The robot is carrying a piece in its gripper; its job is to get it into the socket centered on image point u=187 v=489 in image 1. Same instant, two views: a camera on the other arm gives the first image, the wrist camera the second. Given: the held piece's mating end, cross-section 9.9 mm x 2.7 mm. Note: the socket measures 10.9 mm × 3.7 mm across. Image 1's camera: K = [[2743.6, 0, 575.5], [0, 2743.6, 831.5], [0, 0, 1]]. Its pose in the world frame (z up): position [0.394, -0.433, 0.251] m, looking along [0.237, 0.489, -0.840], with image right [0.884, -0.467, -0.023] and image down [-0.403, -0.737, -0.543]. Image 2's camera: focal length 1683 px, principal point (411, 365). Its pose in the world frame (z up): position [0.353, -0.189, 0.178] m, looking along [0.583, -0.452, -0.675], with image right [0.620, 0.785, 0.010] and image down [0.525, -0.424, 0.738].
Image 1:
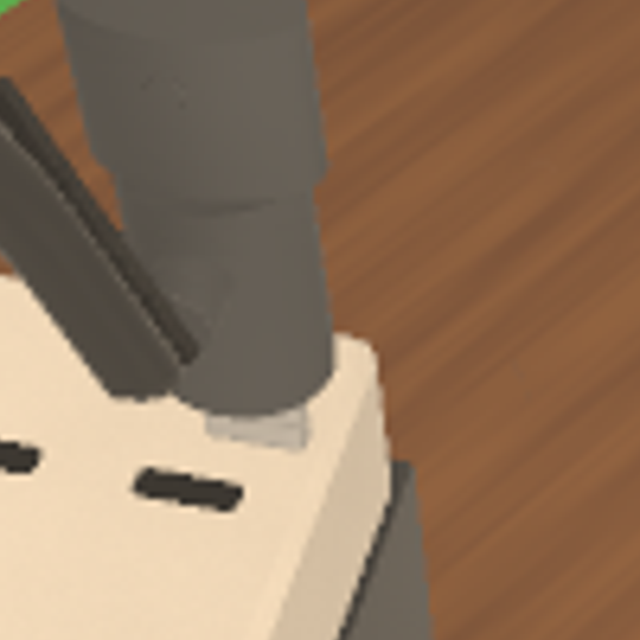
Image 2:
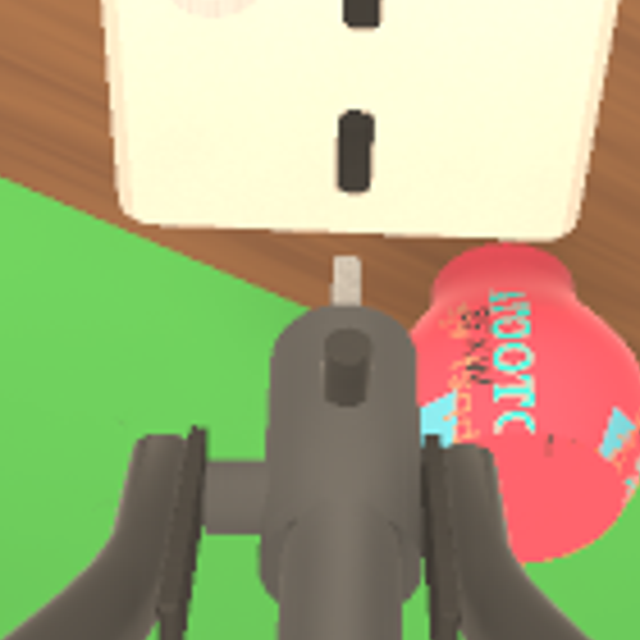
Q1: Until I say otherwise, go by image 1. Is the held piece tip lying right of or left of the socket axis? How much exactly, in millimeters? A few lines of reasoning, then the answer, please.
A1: Leading end at (259, 434), socket at (187, 489)
Gap along the axis ≈ 10.8 mm
Pushed straight in, it lands at (272, 509)
Its miss has a component of 80.0 px right
Scale that way ≈ 10.43 px/mm
Offset = 80.0 / 10.43 = 7.7 mm
Answer: Right, 7.7 mm
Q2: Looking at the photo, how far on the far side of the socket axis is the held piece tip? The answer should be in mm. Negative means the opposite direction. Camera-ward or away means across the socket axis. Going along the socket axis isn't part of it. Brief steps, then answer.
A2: Image 1: leading end at (259, 434), socket at (187, 489)
Image 2: leading end at (345, 290), socket at (354, 152)
Let g be the gap along the axis, d the offset away from image 1's camera, and s the offset to the right in image 1
s ≈ 7.7 mm
In image 1 it looks 3.7 mm out along the axis: 0.66 g + 0.76 d - 0.02 s = 3.7
In image 2 it looks 13.7 mm out along the axis: 0.65 g - 0.33 d + 0.69 s = 13.7
Solving: g = 10.7 mm, d = -4.3 mm
Answer: -4.3
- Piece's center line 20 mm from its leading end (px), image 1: (230, 280)
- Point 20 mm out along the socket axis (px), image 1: (156, 346)
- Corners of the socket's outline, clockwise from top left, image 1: (140, 465), (247, 485), (235, 514), (127, 494)
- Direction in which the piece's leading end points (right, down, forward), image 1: [0.03, 0.55, 0.84]
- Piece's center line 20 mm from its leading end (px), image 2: (343, 441)
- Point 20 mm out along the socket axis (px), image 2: (352, 293)
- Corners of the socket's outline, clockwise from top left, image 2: (338, 109), (375, 111), (370, 194), (334, 192)
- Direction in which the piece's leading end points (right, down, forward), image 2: [-0.01, -0.73, 0.68]
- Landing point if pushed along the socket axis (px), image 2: (347, 217)
